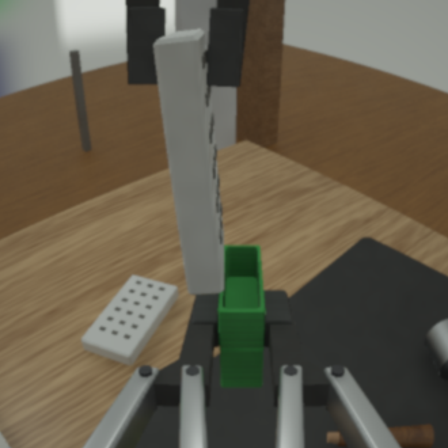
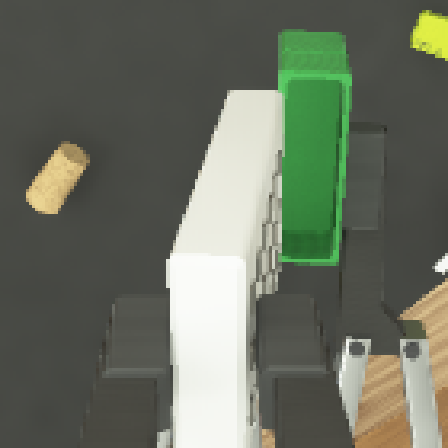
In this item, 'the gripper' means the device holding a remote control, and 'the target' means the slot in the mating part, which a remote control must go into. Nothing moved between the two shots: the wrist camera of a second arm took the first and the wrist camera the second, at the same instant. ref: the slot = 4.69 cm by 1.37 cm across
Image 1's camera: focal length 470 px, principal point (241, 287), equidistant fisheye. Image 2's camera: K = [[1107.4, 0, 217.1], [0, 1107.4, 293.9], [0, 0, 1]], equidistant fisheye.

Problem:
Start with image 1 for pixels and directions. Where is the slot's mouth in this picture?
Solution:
(241, 274)

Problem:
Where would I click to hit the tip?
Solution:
(207, 262)

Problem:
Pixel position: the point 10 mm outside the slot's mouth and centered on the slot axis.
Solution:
(241, 251)

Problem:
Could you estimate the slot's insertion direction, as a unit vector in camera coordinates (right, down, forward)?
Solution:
[0.00, 0.84, 0.55]

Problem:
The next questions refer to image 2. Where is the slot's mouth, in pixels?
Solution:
(310, 171)

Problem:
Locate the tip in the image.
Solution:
(255, 179)

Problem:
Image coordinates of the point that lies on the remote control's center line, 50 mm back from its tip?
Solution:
(231, 279)

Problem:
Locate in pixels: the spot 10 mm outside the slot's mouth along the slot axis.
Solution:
(311, 187)

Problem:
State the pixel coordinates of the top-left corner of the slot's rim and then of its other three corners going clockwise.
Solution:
(286, 77), (345, 80), (332, 260), (277, 257)

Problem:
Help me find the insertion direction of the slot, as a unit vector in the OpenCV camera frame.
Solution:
[0.06, -0.47, 0.88]

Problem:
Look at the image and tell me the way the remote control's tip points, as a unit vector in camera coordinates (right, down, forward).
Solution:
[0.12, -0.48, 0.87]

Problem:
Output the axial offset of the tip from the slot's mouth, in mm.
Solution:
5.5 mm

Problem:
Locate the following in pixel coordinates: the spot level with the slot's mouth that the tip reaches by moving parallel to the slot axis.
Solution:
(256, 171)

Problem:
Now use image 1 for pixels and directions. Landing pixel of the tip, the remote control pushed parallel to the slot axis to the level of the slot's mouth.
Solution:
(208, 274)

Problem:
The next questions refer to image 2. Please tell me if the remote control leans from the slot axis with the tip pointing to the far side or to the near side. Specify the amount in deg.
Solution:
Near side, 1 deg

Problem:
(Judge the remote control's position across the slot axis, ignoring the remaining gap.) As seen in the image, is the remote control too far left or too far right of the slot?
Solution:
Too far left

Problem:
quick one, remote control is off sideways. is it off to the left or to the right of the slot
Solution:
to the left

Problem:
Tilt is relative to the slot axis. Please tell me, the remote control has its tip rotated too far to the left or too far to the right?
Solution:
Too far to the right.

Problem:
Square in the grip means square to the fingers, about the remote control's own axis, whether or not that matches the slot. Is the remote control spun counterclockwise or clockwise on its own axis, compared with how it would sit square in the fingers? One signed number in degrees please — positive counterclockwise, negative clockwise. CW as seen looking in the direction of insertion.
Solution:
0

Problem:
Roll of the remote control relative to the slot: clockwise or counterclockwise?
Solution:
Counterclockwise

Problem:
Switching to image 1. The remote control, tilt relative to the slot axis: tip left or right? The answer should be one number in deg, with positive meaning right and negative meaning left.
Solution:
4

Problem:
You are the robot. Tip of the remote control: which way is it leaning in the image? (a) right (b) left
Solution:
a
